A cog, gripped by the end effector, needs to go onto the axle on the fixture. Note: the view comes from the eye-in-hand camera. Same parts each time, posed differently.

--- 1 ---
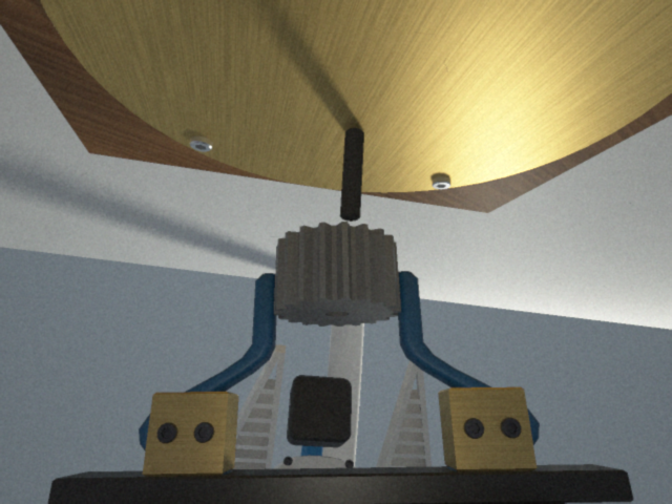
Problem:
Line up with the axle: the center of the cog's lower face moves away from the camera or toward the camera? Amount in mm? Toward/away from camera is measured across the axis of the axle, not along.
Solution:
Away, 1.1 mm

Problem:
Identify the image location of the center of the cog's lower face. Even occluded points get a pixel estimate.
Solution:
[336, 246]

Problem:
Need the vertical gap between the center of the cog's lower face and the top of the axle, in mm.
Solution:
8.3 mm

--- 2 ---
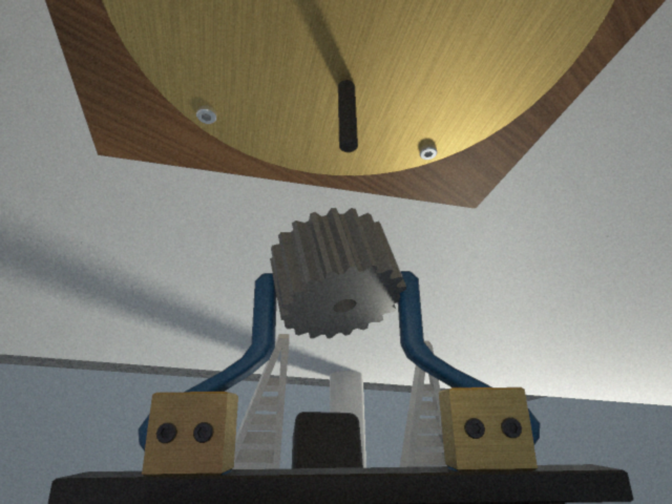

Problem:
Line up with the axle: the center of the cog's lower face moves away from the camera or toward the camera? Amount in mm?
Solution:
Toward, 6.0 mm

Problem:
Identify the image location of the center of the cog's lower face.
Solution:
[328, 249]

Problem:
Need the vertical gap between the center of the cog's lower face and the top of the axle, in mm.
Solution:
30.6 mm

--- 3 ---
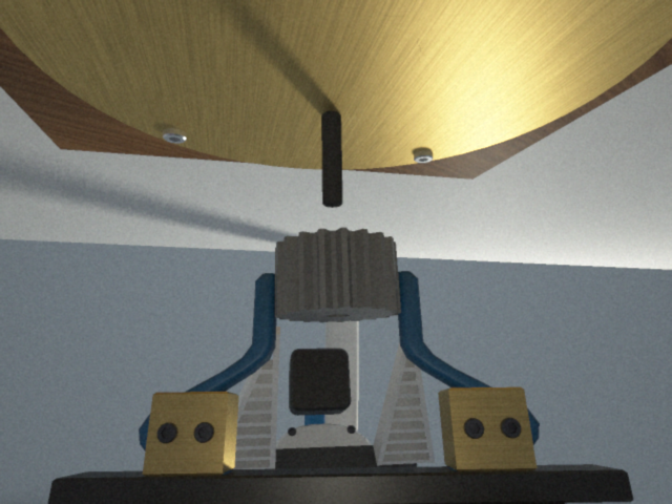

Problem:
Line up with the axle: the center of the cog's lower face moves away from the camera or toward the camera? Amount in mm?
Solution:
Away, 1.1 mm

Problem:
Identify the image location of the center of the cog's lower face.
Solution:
[335, 246]

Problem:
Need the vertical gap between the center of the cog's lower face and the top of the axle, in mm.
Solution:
11.4 mm

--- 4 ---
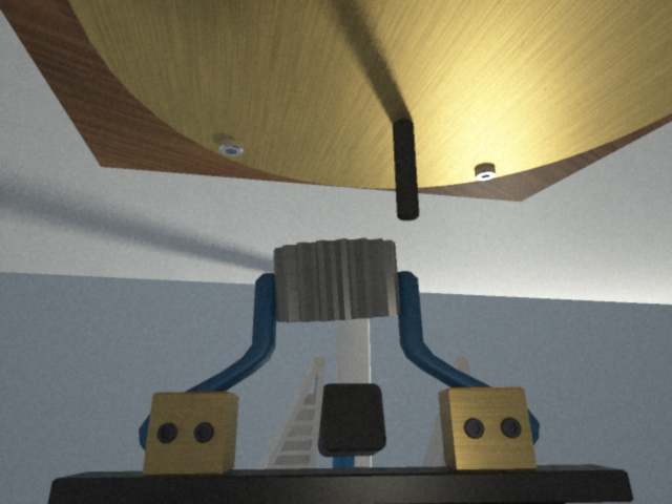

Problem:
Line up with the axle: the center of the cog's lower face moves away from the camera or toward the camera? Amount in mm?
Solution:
Toward, 5.1 mm

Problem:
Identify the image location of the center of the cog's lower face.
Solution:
[334, 246]

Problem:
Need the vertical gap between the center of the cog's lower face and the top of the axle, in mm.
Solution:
5.3 mm

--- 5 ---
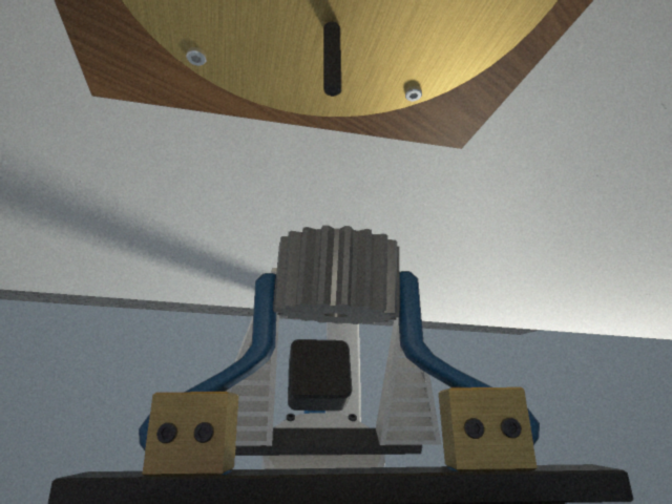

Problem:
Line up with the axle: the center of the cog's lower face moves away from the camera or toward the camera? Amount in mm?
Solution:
Away, 0.1 mm

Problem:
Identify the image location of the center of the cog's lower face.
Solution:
[339, 246]

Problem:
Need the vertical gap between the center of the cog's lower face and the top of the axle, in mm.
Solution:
51.0 mm

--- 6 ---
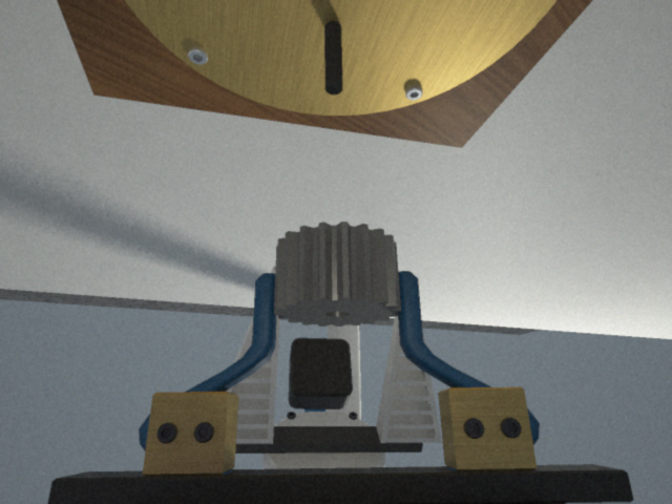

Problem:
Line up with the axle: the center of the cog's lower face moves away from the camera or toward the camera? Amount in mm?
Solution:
0.0 mm

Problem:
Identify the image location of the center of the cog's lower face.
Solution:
[336, 246]

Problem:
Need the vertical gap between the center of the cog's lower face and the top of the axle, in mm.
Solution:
51.7 mm
